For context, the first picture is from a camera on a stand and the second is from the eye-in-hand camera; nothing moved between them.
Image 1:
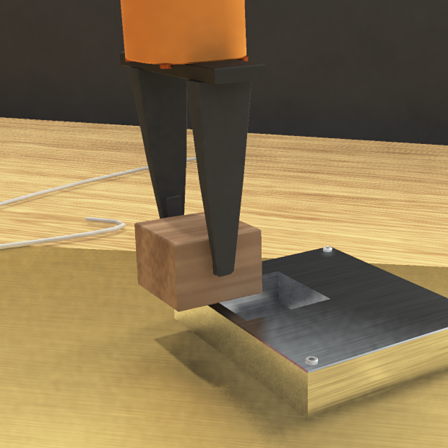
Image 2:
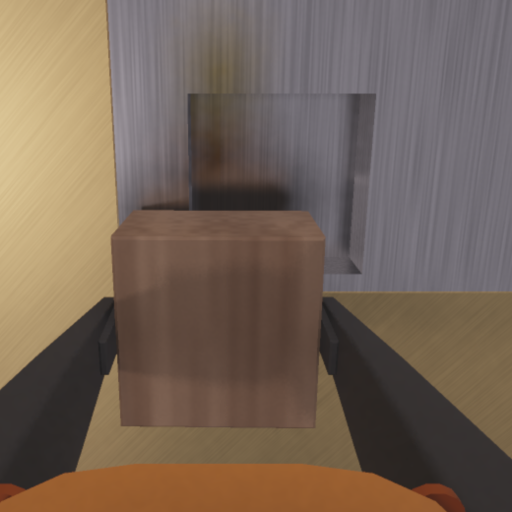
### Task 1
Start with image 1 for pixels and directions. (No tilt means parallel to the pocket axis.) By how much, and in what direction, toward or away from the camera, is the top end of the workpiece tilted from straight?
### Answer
2° away from the camera
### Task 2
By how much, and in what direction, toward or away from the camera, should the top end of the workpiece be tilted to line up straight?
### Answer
2° toward the camera
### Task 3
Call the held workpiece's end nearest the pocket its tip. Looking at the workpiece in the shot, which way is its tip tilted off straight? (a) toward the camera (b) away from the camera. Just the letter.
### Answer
a
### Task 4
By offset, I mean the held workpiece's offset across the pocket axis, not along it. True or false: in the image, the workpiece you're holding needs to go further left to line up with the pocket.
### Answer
False
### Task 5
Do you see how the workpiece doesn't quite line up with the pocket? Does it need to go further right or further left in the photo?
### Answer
It needs to go further right.
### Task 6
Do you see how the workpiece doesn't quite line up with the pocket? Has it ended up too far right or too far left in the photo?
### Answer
It's ended up too far left.
